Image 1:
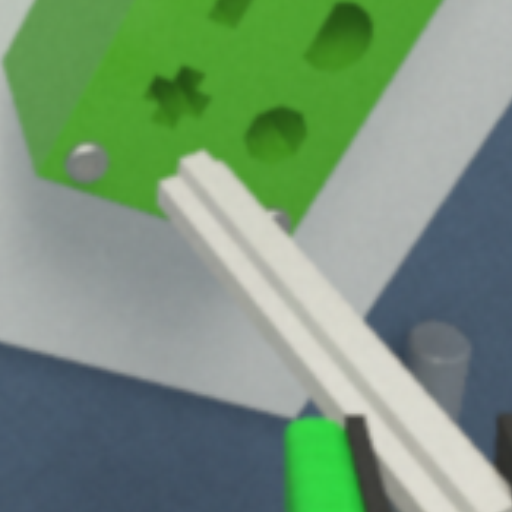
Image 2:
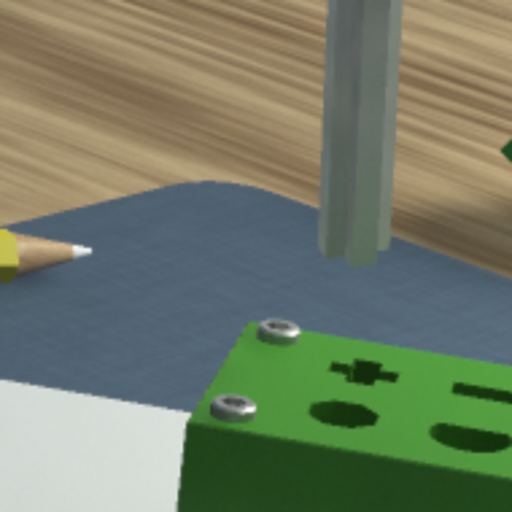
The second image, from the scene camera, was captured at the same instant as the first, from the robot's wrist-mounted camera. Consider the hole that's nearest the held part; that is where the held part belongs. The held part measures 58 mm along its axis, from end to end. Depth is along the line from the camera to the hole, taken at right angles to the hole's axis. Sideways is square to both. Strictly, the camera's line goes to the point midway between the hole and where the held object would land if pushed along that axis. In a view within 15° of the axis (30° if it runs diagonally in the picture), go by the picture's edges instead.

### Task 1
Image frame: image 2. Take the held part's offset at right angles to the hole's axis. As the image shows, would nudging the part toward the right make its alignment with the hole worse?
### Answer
No
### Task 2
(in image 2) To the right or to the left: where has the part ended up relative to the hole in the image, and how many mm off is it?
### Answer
To the left, 3.7 mm
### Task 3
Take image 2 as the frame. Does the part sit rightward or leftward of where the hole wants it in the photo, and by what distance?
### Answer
Leftward, 3.7 mm
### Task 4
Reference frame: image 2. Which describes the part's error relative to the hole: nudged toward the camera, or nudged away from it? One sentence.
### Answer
It's nudged away from the camera.
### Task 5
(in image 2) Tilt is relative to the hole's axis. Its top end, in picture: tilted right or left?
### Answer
left
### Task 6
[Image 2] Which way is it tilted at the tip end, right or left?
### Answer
right
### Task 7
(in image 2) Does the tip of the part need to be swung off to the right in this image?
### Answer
No.
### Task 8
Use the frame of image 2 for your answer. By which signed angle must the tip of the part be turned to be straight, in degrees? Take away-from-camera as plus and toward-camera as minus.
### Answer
-19°
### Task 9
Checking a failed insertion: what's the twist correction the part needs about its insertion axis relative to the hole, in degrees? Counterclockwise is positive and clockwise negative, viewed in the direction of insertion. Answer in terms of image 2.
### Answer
-29°
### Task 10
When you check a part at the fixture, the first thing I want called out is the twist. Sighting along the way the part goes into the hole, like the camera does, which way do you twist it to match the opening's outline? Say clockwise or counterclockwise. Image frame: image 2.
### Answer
clockwise
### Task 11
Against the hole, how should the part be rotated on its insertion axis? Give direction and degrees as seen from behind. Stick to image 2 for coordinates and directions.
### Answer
Clockwise 29°
